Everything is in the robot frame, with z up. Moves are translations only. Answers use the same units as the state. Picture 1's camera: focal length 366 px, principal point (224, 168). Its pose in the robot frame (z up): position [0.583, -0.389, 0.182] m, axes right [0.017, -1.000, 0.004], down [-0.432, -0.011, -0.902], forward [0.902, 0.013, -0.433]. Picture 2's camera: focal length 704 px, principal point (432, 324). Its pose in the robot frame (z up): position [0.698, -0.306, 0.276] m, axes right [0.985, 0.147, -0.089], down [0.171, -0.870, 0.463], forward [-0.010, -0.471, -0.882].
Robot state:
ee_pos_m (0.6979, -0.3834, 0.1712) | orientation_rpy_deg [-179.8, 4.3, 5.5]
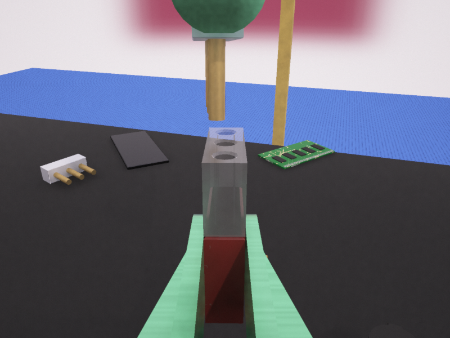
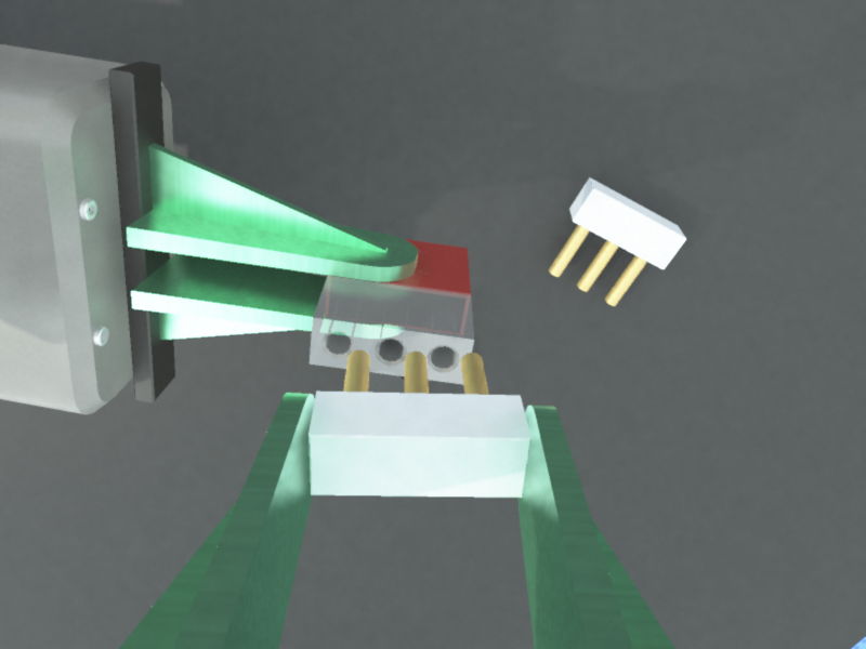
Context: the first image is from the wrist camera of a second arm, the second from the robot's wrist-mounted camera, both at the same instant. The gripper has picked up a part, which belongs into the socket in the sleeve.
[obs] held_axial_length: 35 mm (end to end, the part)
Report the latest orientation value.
[-179.8, 4.3, 5.5]

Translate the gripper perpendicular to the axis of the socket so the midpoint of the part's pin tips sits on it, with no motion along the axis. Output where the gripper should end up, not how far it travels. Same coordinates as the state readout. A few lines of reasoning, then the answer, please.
Now at (0.6979, -0.3834, 0.1712)
Move by (-0.0054, -0.0036, 0.0004)
x: 0.6979 - 0.0054 = 0.6925
y: -0.3834 - 0.0036 = -0.3870
z: 0.1712 + 0.0004 = 0.1716
=> (0.6925, -0.3870, 0.1716)
